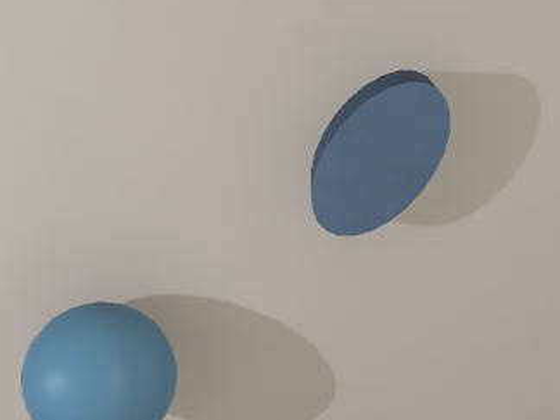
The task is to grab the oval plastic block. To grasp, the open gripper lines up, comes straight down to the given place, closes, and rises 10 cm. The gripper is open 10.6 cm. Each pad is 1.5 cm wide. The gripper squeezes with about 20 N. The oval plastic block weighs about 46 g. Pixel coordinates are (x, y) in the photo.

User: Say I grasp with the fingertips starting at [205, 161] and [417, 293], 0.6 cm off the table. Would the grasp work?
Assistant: No.
